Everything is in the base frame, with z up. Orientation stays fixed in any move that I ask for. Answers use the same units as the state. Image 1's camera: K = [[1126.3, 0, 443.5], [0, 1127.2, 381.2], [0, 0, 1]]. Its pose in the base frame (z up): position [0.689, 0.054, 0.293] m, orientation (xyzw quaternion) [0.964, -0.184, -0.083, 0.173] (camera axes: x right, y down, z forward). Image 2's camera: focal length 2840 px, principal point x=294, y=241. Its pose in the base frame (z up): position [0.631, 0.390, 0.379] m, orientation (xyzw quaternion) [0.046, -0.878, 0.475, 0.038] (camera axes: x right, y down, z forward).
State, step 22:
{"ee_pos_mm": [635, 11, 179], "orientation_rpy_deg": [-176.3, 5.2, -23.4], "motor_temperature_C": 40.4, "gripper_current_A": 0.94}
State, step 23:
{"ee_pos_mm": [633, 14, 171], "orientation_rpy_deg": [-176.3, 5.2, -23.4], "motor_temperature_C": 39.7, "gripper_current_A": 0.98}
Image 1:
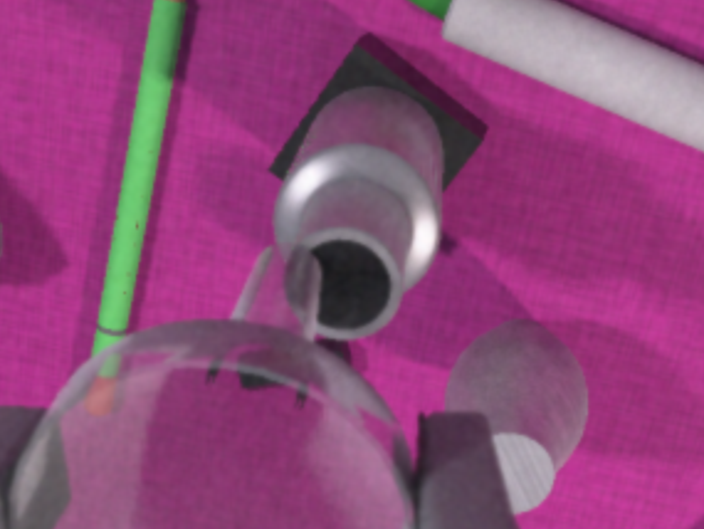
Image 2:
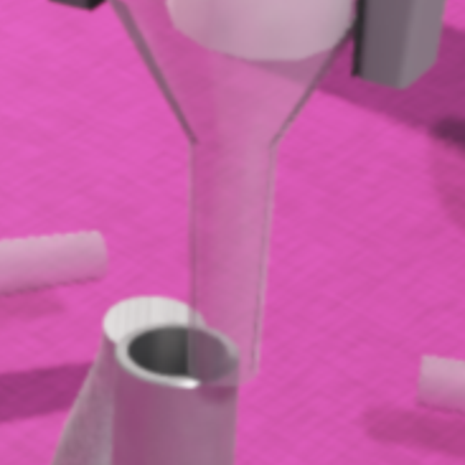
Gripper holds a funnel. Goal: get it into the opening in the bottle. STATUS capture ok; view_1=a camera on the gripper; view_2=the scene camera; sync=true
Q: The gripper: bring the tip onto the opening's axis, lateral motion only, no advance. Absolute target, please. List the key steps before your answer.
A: Now at [633, 14, 171]
Move by [8, -6, -1]
x: 633 + 8 = 641
y: 14 - 6 = 8
z: 171 - 1 = 170
Answer: [641, 8, 170]

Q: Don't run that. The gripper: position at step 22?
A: [635, 11, 179]
